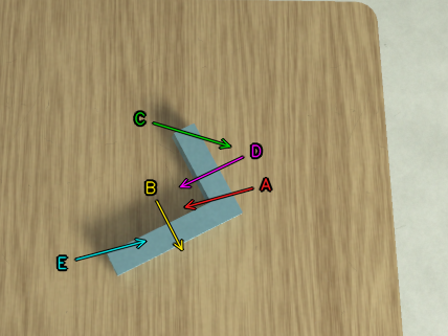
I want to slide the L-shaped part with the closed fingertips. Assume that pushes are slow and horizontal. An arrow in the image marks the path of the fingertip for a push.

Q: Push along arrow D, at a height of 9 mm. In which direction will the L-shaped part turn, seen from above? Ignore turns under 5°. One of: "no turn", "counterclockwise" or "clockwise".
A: counterclockwise

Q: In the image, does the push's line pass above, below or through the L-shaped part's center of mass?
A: Above it

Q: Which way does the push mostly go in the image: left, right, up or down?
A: left
